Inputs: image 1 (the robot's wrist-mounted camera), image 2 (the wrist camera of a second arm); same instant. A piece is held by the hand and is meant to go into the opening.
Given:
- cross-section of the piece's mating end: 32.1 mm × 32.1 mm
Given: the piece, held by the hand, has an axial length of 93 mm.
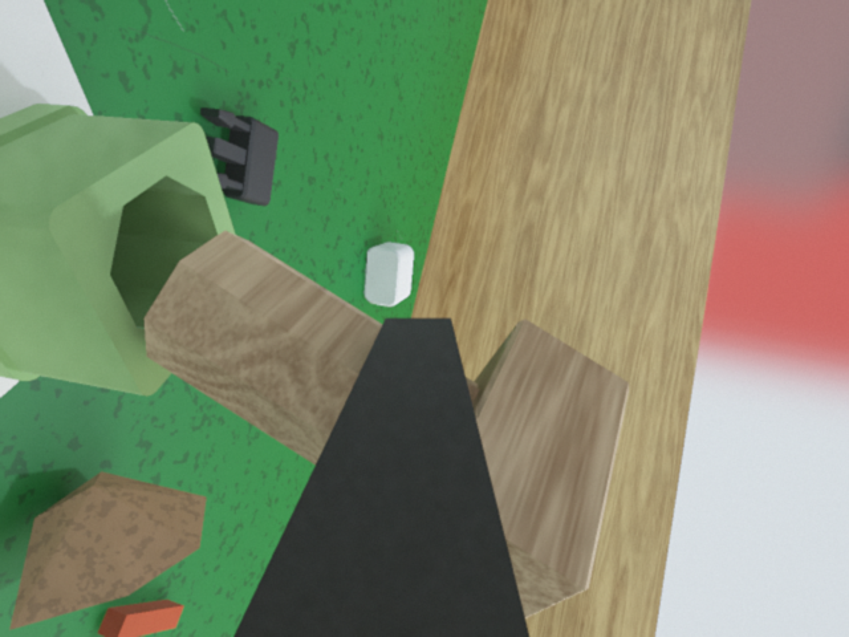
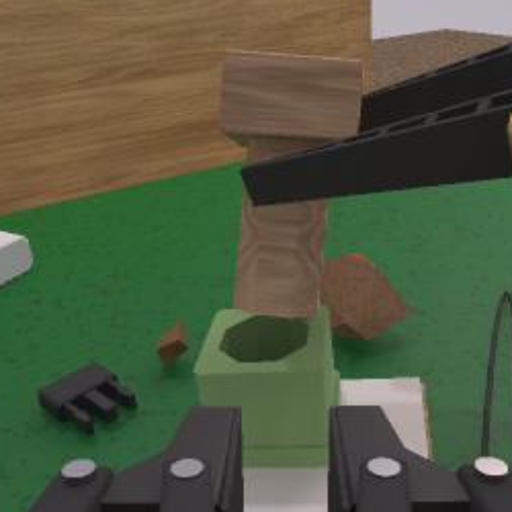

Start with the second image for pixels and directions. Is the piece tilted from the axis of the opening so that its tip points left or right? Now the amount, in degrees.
13.9° left

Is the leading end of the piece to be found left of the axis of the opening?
no

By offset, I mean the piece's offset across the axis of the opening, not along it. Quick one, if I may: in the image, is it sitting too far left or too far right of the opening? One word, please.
right

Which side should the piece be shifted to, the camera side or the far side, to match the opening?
The camera side, 4.8 mm.

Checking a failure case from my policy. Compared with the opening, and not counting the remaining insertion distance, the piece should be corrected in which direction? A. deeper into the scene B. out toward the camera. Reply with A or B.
B

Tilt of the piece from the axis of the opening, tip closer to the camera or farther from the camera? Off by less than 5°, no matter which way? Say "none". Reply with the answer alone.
closer

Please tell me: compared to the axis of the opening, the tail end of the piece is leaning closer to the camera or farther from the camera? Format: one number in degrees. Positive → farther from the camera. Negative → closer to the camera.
+21.3

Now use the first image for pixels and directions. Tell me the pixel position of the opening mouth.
(173,258)

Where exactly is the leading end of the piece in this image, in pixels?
(200,295)

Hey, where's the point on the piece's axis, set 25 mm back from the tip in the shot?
(292,353)

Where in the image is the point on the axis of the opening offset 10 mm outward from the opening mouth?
(212,263)

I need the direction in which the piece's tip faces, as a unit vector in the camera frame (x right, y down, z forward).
[-0.85, -0.53, 0.04]

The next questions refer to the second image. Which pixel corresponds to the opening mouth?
(264,337)

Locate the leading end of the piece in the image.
(276,310)

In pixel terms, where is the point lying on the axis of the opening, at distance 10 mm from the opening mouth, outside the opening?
(261,314)

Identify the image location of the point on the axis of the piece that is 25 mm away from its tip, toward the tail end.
(282,247)

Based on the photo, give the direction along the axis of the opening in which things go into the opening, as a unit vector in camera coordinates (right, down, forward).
[0.12, 0.90, 0.43]

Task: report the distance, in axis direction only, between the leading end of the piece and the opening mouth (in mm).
8.1

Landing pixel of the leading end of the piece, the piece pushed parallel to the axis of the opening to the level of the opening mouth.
(278,328)

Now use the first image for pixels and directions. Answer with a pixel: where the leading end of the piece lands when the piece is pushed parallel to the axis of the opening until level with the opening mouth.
(169,291)
